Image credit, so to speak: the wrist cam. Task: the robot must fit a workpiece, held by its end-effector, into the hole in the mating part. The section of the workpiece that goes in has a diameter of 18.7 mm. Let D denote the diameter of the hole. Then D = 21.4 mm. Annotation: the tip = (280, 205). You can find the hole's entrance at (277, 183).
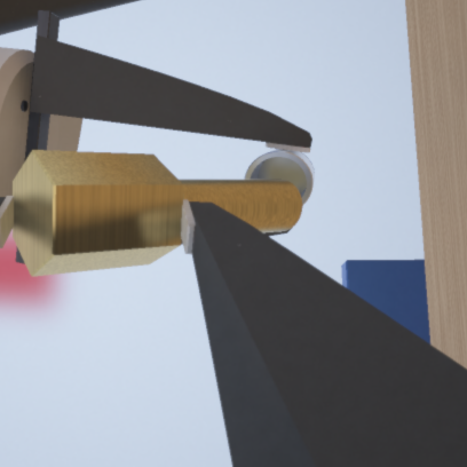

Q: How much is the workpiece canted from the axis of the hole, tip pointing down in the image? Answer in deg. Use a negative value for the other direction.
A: 3
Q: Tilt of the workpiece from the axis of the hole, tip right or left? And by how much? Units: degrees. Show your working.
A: Tip at (280, 205)
50 mm back along its center line: (168, 209)
If it were straight, that would be at (264, 232)
The difference has a component of 102.6 px left
At about 3.52 px/mm, that's 102.6 / 3.52 = 29.1 mm
Its rear end leans asin(29.1 / 50) = 36° that way, so its tip points right
Final answer: 36° right
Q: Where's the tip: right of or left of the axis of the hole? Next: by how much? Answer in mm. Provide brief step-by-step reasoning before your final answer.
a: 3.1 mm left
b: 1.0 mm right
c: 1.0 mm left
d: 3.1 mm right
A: Tip at (280, 205), hole at (277, 183)
Gap along the axis ≈ 21.4 mm
Pushed straight in, it lands at (284, 197)
Its miss has a component of 8.2 px right
Scale that way ≈ 2.68 px/mm
Offset = 8.2 / 2.68 = 3.1 mm
Final answer: d
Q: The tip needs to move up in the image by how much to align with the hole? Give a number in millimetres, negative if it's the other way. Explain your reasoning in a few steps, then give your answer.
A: Tip at (280, 205), hole at (277, 183)
Gap along the axis ≈ 21.4 mm
Pushed straight in, it lands at (284, 197)
Its miss has a component of 13.6 px down in the image
Scale that way ≈ 2.5 px/mm
Offset = 13.6 / 2.5 = 5.4 mm
Final answer: 5.4
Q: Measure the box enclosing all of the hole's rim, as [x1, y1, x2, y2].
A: [249, 156, 306, 210]
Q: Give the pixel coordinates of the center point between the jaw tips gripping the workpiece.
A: (96, 211)
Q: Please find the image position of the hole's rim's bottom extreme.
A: (275, 210)
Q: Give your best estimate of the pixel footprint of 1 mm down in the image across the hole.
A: 2.5
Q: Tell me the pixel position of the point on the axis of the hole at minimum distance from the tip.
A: (272, 189)
